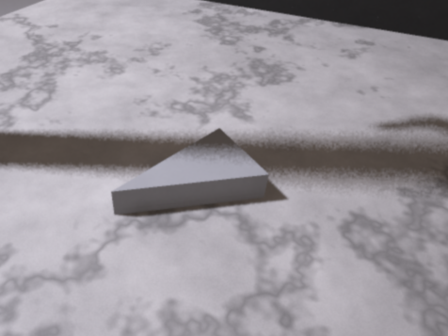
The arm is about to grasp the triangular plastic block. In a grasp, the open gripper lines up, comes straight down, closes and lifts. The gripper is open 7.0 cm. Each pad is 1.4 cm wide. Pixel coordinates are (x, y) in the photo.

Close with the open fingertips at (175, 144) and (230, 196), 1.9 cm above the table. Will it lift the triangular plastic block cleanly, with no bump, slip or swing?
Yes
